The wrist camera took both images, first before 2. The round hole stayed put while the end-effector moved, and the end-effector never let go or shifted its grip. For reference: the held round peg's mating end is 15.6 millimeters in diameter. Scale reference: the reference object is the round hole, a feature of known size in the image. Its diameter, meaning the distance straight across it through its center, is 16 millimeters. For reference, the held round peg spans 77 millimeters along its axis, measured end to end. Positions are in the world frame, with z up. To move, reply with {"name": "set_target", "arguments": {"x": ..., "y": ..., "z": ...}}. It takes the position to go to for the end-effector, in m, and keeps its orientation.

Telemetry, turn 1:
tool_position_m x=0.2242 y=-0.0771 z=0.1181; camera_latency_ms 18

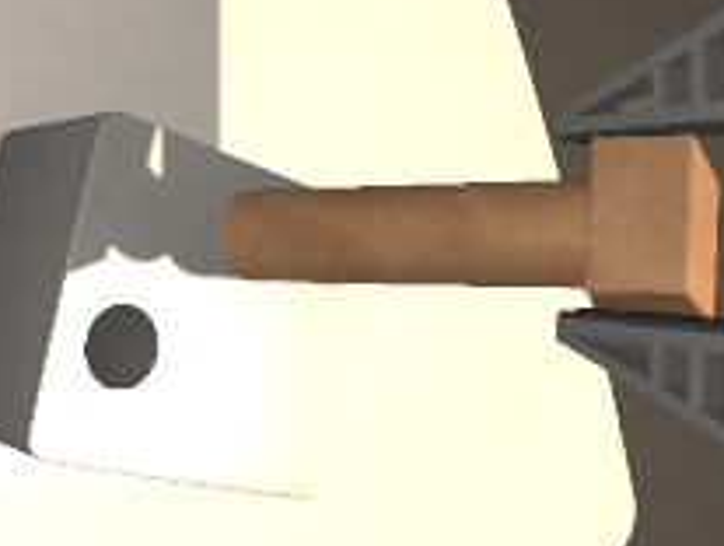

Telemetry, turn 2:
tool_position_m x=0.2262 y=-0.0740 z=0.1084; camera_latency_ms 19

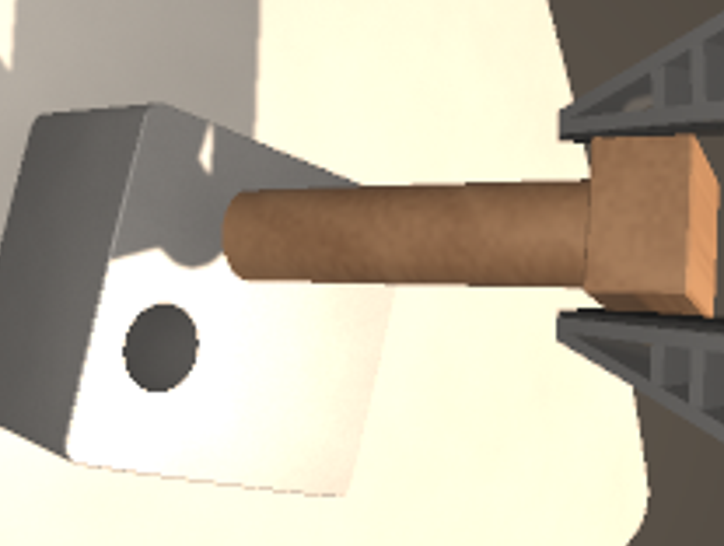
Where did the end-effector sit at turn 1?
x=0.2242 y=-0.0771 z=0.1181
